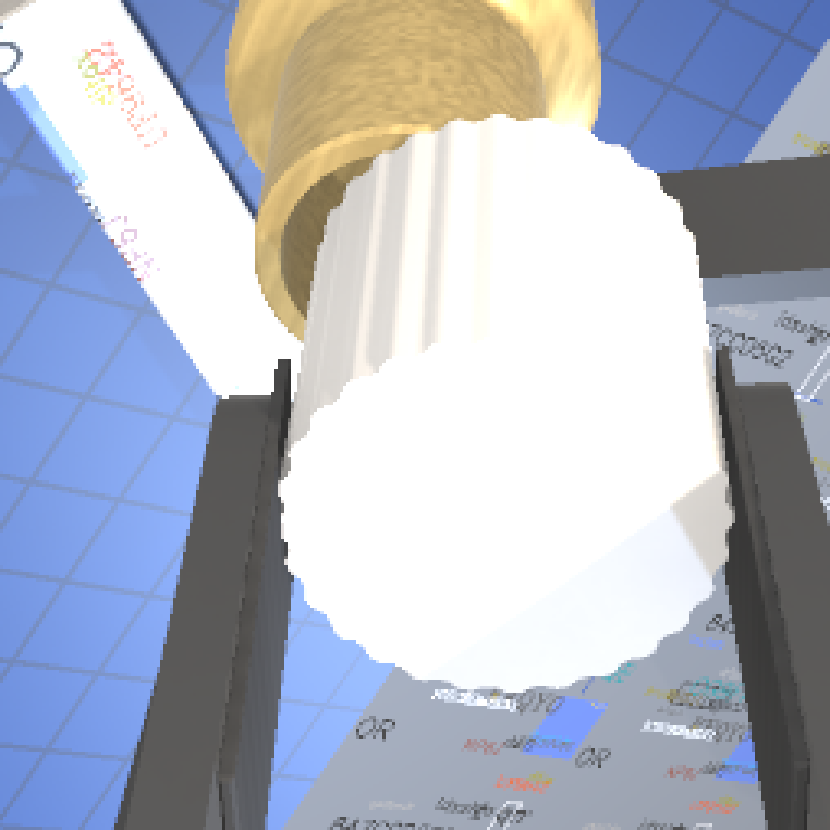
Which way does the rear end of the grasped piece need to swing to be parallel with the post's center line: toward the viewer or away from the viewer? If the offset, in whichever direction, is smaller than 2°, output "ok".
ok
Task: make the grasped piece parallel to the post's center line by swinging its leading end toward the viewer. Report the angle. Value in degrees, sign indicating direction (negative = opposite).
0
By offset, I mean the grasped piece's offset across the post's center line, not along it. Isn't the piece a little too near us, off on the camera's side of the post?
No
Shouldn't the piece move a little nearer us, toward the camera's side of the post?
Yes
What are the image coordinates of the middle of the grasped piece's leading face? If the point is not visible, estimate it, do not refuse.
(507, 279)
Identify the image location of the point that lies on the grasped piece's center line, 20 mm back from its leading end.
(504, 491)
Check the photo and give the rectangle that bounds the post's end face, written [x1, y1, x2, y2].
[258, 133, 551, 377]
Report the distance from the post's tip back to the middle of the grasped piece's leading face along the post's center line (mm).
1 mm
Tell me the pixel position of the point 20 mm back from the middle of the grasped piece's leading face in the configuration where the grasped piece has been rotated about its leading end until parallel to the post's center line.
(513, 491)
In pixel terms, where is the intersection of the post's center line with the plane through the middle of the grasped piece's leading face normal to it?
(404, 265)
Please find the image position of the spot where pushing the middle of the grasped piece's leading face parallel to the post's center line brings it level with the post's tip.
(506, 273)
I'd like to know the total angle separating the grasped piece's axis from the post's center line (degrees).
1°
